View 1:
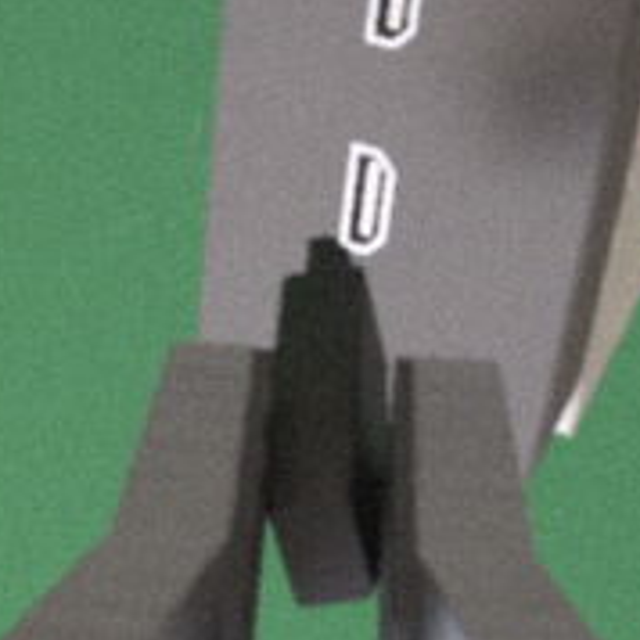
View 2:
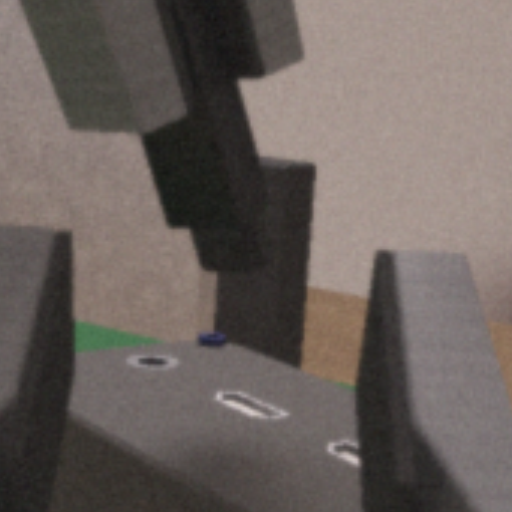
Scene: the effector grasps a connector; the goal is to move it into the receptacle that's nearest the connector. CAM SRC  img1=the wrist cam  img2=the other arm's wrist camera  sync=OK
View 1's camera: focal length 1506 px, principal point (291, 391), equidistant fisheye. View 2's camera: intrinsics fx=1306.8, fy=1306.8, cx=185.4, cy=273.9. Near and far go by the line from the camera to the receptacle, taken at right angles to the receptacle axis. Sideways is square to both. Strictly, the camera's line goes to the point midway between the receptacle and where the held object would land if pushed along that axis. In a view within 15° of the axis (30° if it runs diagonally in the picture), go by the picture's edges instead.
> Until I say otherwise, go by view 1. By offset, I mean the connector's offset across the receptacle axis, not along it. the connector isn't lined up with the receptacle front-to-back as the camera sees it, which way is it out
forward, toward the camera
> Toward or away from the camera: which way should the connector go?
Away from the camera
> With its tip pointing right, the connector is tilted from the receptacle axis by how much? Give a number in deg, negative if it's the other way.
-19
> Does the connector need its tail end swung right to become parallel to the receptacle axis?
No
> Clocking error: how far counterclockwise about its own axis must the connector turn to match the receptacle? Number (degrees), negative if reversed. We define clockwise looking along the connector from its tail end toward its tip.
-18
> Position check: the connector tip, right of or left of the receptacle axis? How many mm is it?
4.4 mm right
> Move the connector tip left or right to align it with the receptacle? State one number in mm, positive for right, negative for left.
-4.4
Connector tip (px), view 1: (339, 282)
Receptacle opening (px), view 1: (367, 201)
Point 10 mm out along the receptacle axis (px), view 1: (340, 230)
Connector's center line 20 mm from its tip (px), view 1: (333, 380)
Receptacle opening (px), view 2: (247, 405)
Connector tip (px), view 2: (233, 266)
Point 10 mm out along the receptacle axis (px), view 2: (251, 349)
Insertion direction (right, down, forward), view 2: [-0.05, 0.98, 0.19]
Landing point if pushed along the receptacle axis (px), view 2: (224, 411)
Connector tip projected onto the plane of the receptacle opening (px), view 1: (410, 203)
